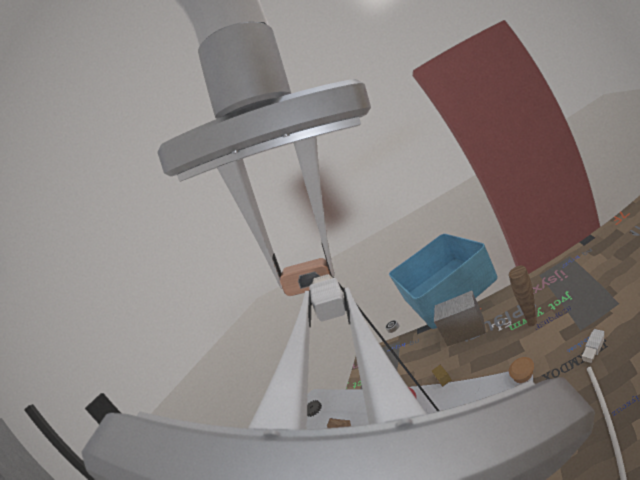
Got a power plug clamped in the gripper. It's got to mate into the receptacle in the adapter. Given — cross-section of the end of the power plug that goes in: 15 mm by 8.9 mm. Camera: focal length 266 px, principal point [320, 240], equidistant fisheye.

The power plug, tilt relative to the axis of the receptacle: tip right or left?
left

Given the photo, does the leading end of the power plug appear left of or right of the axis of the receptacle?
right

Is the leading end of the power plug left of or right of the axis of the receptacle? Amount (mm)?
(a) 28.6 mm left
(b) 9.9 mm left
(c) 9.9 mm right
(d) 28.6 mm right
c

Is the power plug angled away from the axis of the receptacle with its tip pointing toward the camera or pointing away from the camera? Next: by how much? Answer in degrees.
0°

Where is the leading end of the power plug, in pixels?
[322, 281]

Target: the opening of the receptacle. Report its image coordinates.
[309, 279]

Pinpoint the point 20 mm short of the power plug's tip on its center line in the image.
[326, 294]

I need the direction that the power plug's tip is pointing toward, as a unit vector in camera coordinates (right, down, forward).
[-0.10, -0.26, 0.96]

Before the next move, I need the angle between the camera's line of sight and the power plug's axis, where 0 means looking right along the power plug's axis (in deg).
25

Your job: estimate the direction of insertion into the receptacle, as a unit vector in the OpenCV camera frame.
[-0.01, -0.27, 0.96]

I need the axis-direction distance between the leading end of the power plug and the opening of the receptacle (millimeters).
9.3

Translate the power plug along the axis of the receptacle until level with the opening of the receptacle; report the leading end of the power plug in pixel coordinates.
[322, 276]
